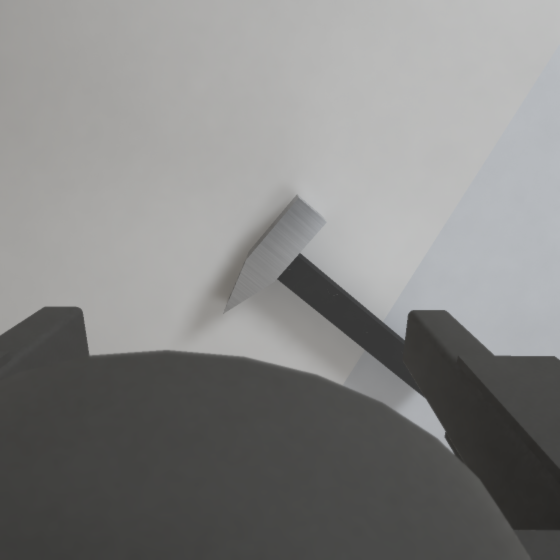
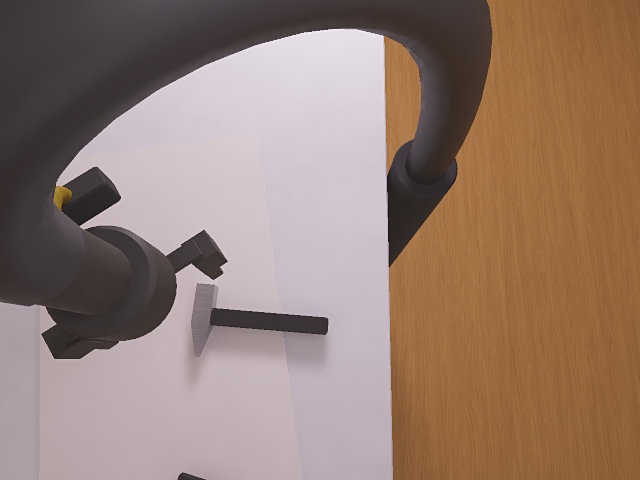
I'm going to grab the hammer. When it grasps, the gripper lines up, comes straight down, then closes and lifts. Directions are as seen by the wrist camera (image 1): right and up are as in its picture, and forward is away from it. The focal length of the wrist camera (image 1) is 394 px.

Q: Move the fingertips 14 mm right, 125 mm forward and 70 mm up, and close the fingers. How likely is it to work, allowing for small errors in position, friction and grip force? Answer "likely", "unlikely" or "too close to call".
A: too close to call
